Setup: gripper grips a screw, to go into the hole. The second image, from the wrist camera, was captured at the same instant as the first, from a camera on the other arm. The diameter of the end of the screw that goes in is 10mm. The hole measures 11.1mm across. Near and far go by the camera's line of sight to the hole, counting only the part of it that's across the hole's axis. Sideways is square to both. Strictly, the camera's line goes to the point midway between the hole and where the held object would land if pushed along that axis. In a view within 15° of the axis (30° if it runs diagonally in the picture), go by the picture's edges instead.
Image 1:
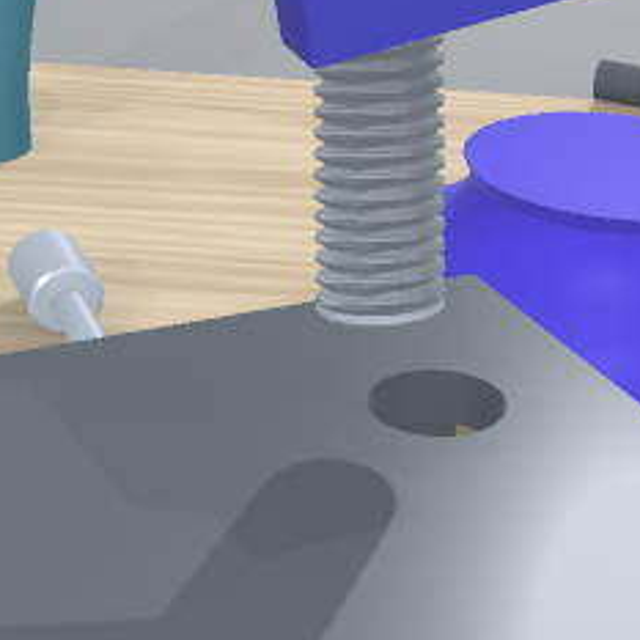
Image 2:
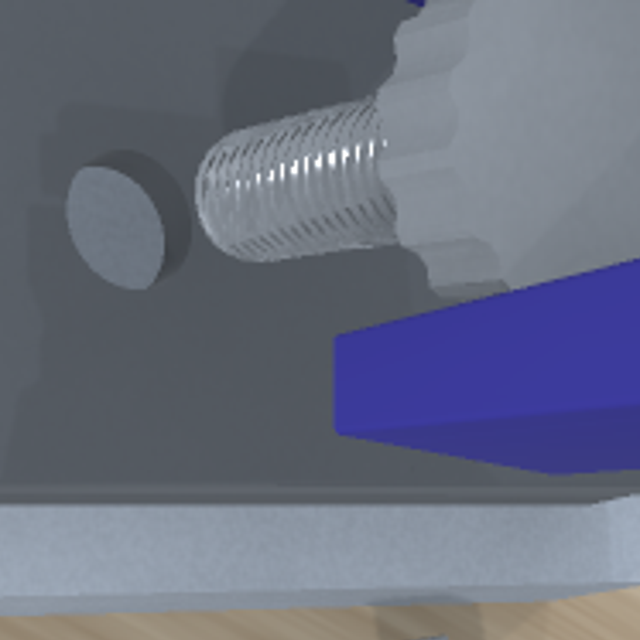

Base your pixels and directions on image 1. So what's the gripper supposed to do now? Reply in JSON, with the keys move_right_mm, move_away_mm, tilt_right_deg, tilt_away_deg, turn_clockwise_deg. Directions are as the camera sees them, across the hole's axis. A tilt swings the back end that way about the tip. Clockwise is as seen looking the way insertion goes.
{"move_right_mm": 4.9, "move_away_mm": 2.5, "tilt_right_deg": 5, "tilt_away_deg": -9, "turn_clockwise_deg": 0}
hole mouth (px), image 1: (437, 402)
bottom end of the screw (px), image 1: (381, 309)
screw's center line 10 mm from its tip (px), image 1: (380, 181)
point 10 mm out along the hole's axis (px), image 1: (447, 287)
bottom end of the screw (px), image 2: (248, 196)
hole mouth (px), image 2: (130, 219)
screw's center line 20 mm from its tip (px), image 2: (396, 168)
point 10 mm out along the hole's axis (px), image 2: (191, 184)
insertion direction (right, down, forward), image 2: [-0.48, 0.02, 0.88]
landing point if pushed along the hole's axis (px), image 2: (191, 227)
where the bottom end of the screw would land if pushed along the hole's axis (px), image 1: (372, 414)
